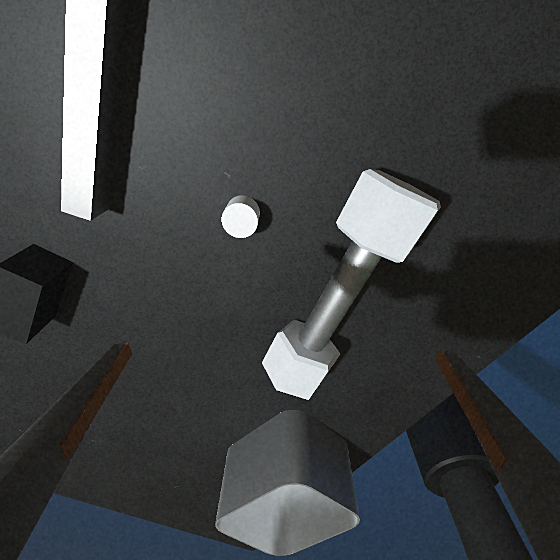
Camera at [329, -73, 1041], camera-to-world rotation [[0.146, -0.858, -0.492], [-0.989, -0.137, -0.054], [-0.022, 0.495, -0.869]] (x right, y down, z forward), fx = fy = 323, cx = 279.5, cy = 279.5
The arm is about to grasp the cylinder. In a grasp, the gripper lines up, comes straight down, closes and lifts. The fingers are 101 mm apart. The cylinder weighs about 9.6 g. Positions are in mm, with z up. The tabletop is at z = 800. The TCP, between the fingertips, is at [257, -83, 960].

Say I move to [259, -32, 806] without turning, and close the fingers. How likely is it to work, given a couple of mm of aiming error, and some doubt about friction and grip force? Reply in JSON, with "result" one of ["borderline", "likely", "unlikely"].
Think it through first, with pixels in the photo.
Open fingertips: [149, 194] and [287, 196]
Their height above the table: 6 mm
Way in: clear.
The fingers overlap it by 14 mm from their tips.
They only catch its edge, so the first finger pushes it aside.
Answer: {"result": "unlikely"}
